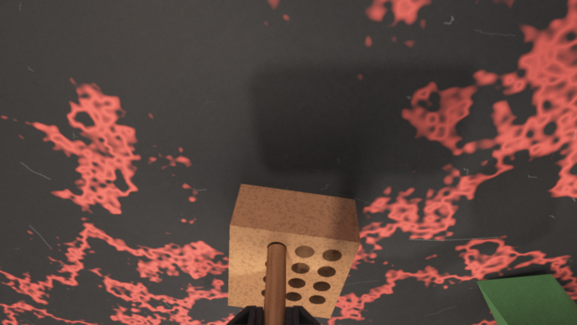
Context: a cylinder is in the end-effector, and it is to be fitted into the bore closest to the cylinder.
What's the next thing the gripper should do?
Tilt the cylinder's tail end 4 degrees left, pivoting on its leading end. Then slide it straight in.
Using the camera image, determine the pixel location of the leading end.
[276, 248]
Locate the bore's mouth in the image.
[276, 248]
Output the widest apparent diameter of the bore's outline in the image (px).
19
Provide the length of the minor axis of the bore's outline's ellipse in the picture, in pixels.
12
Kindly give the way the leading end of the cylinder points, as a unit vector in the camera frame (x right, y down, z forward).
[0.00, -0.61, 0.80]
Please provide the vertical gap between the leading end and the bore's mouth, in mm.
0
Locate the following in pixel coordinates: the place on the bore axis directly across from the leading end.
[276, 248]
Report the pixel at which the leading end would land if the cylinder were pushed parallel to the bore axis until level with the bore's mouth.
[276, 248]
